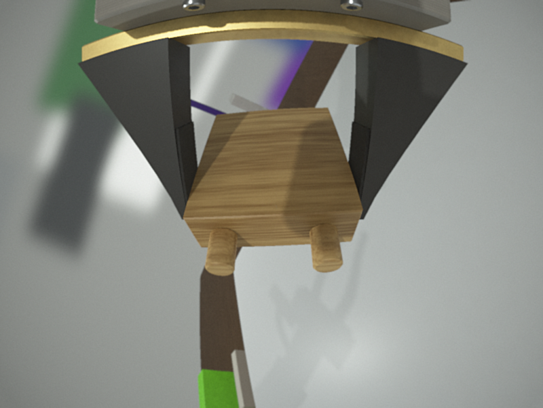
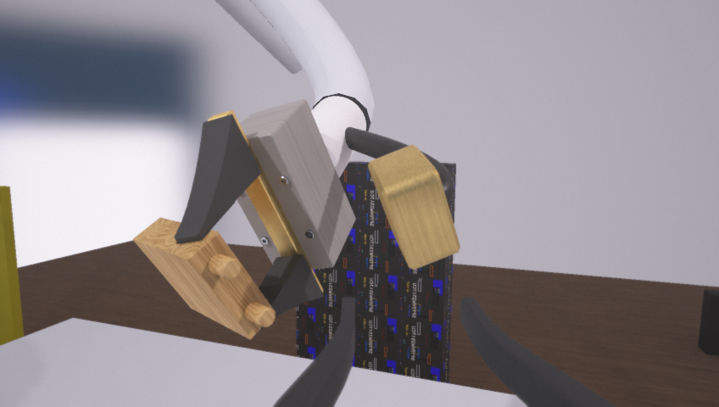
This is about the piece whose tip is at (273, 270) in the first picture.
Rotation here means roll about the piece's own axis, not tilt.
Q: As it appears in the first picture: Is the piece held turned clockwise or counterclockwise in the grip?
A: counterclockwise

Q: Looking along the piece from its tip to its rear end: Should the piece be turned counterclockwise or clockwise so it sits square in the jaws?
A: clockwise

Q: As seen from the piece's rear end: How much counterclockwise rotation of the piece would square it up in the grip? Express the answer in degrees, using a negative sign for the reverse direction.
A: 4

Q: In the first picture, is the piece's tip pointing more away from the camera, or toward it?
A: toward

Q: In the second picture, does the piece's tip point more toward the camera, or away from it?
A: toward

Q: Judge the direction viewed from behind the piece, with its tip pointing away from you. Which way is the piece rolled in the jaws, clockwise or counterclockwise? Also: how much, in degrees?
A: 4° clockwise
